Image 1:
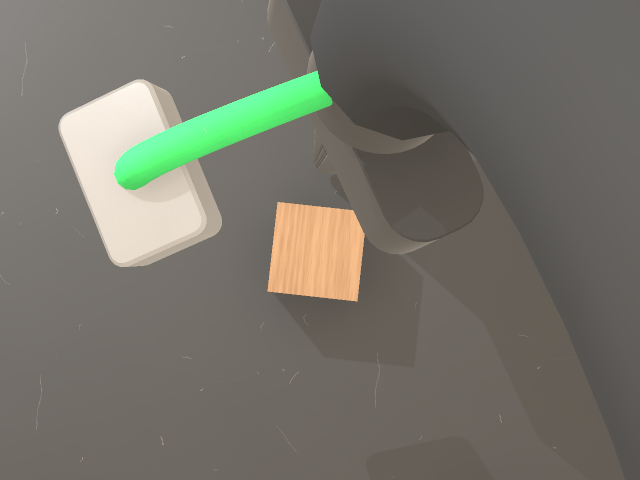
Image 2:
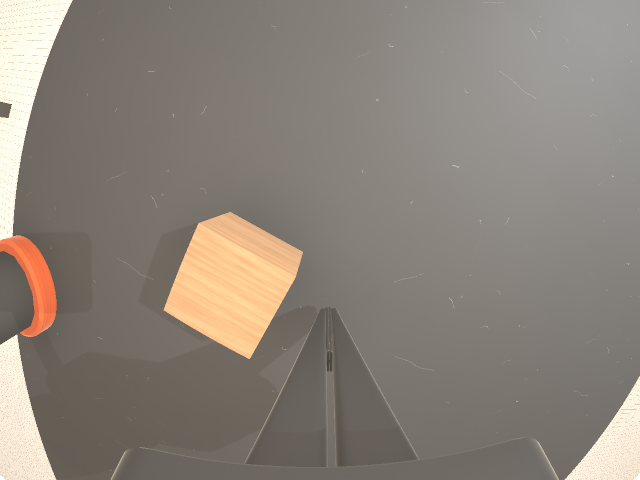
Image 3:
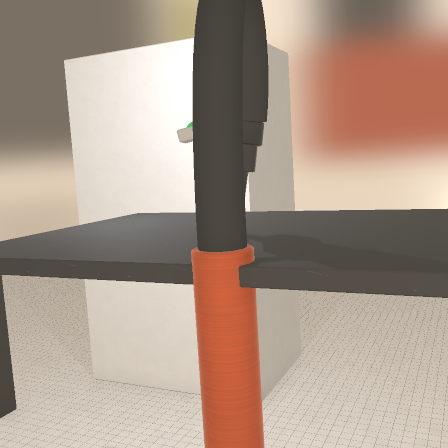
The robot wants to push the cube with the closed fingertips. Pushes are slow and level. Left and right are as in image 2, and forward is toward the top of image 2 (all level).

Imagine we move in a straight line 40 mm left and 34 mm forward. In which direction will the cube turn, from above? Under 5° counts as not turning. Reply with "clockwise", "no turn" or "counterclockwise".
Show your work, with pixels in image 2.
The push goes from [328, 316] to [257, 260].
In image 2, it goes mostly left.
The center of mass is at [237, 279]. Projected to the push's height, it's at [242, 273].
The push's line passes above the center of mass.
Pushing left, above the center of mass, turns it counterclockwise.
Answer: counterclockwise
